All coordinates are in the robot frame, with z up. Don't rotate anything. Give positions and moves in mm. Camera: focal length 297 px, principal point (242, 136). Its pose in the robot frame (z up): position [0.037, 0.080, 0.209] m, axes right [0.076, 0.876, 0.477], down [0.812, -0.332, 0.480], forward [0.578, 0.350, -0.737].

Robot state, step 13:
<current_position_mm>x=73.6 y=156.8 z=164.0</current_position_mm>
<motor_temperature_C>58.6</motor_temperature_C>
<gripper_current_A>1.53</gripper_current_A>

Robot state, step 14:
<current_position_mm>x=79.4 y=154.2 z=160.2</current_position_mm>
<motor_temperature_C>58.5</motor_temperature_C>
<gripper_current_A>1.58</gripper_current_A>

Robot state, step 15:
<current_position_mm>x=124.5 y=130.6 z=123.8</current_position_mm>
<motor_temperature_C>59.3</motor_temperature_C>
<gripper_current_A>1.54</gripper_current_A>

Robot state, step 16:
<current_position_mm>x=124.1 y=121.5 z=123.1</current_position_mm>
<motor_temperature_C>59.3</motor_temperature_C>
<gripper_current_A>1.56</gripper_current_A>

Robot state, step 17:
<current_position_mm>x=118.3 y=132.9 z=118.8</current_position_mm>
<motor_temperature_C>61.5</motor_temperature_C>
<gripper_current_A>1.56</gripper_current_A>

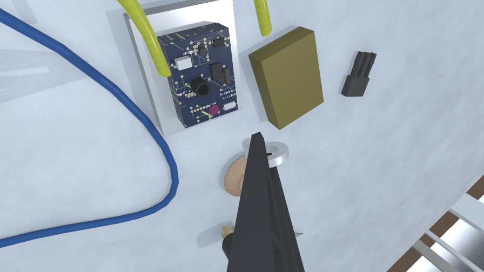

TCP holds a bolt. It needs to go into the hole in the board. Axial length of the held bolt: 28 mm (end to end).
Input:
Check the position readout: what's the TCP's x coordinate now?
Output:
118.3 mm

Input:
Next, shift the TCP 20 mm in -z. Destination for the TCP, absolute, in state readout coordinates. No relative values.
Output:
x=118.3 y=132.9 z=98.8

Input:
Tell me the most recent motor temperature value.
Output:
61.5 C

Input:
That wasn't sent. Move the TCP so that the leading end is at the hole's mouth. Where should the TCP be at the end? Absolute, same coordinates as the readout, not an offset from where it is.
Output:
x=115.0 y=135.5 z=58.9
